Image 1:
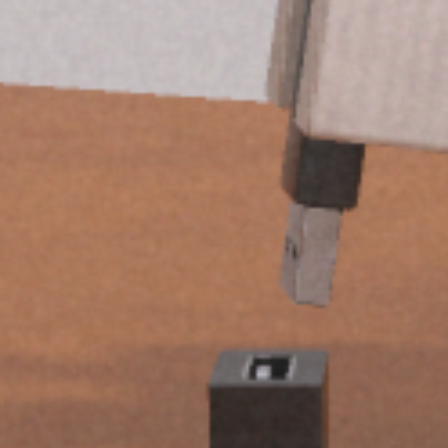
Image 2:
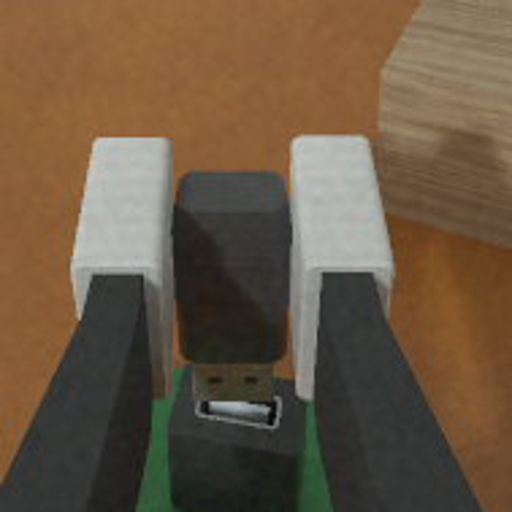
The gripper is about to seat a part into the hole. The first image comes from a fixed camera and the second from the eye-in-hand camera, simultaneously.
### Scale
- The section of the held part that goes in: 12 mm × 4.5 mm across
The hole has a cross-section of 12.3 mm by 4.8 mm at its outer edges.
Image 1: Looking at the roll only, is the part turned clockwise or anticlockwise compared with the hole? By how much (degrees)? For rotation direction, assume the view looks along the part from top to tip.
Anticlockwise, 11.2°
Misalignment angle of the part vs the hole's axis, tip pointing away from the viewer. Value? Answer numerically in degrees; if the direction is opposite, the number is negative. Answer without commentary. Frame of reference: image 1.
-1.4
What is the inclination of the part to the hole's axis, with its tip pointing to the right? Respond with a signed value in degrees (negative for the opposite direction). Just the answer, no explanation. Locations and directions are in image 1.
-8.4
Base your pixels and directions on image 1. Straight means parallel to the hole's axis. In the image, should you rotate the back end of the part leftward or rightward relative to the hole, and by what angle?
Leftward, 8.4°
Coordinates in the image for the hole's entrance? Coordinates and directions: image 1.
(269, 367)
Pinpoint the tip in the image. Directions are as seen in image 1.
(303, 296)
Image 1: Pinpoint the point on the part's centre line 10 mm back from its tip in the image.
(315, 215)
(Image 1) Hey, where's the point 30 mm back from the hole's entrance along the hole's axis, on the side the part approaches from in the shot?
(267, 122)
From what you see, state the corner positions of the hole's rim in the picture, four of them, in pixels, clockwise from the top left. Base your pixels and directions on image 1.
(253, 356), (292, 357), (286, 378), (246, 378)
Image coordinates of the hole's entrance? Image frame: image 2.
(238, 406)
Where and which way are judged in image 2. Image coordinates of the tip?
(233, 388)
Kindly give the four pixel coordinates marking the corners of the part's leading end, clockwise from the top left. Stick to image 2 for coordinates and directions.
(194, 374), (271, 374), (273, 403), (193, 403)
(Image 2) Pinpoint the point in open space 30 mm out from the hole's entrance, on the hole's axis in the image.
(237, 261)
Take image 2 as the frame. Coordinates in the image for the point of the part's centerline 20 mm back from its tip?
(232, 305)
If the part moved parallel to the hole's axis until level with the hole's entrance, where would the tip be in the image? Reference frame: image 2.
(233, 429)
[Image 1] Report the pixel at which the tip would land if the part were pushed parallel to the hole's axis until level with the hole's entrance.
(303, 367)
